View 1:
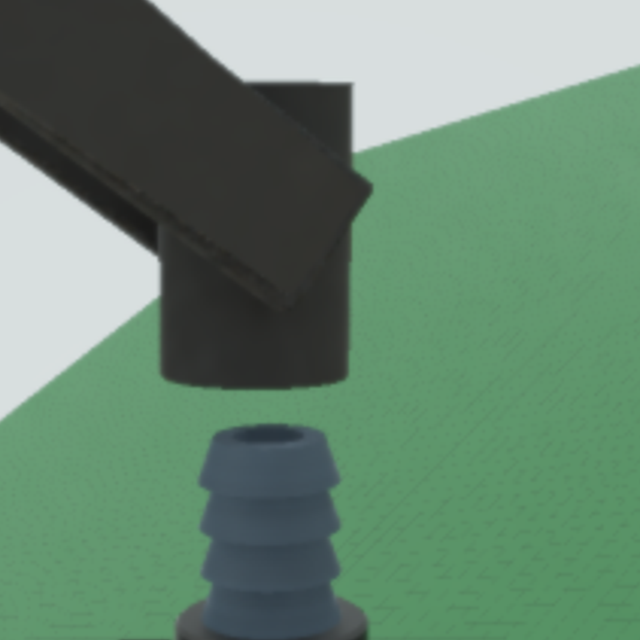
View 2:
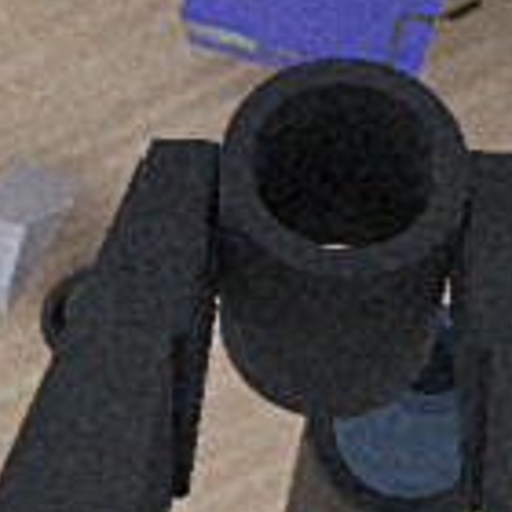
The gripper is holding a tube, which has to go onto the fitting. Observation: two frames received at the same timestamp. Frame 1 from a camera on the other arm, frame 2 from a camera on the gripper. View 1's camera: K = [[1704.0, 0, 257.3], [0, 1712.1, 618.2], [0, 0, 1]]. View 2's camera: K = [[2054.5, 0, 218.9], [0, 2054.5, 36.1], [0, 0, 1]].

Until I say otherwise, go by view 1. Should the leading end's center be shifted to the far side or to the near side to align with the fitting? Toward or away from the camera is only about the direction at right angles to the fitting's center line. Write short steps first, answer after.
View 1: leading end at (254, 376), fitting at (268, 435)
View 2: leading end at (326, 317), fitting at (430, 357)
Let g be the gap along the axis, d the offset away from view 1's camera, and s the offset to the right in view 1
s ≈ -1.5 mm
In view 1 it looks 6.9 mm out along the axis: 0.98 g + 0.22 d = 6.9
In view 2 it looks -11.2 mm across the axis (right is positive): -1.0 d - 0.02 s = -11.2
Solving: g = 4.5 mm, d = 11.2 mm
So: near side
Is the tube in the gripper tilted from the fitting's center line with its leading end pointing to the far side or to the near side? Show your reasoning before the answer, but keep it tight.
If it were straight, the tube would be seen about 79° from end-on
It's seen about 82° from end-on
Its rear end leans 82 - 79 = 3° to the far side, so its leading end points to the near side
So: near side
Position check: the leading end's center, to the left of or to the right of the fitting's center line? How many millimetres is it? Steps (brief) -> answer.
Leading end at (254, 376), fitting at (268, 435)
Gap along the axis ≈ 4.6 mm
Pushed straight on, it lands at (255, 415)
Its miss has a component of 12.9 px left
Scale that way ≈ 8.66 px/mm
Offset = 12.9 / 8.66 = 1.5 mm
So: left, 1.5 mm
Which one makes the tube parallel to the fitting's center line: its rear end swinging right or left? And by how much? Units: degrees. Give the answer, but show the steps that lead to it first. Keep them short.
Leading end at (254, 376)
30 mm back along its center line: (255, 109)
If it were straight, that would be at (249, 109)
The difference has a component of 5.6 px right
At about 8.89 px/mm, that's 5.6 / 8.89 = 0.6 mm
Its rear end leans asin(0.6 / 30) = 1° that way, so its leading end points left
So: left, 1 degree
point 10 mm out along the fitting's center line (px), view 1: (267, 346)
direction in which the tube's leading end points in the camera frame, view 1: [0.00, 0.96, 0.28]
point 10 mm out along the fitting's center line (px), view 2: (443, 320)
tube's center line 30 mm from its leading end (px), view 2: (343, 178)
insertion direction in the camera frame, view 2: [-0.04, 0.50, 0.86]
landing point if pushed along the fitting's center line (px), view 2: (323, 334)
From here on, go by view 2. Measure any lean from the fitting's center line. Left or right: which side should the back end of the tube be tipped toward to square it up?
Right
